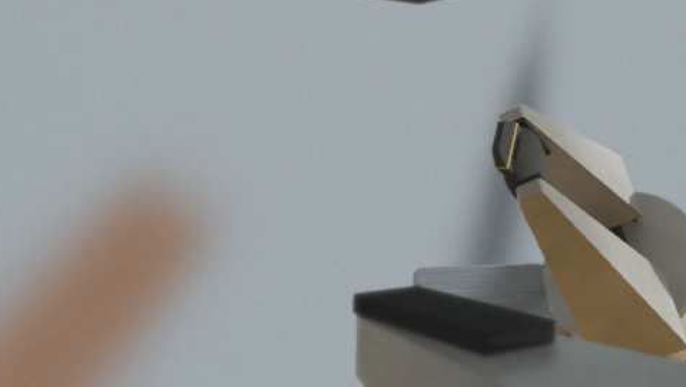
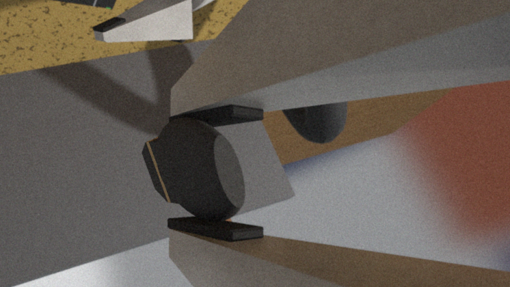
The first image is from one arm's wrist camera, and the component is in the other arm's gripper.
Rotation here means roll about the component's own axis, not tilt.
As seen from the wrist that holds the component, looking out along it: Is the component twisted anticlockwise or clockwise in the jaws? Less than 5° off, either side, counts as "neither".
anticlockwise

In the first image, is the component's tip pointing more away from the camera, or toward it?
toward
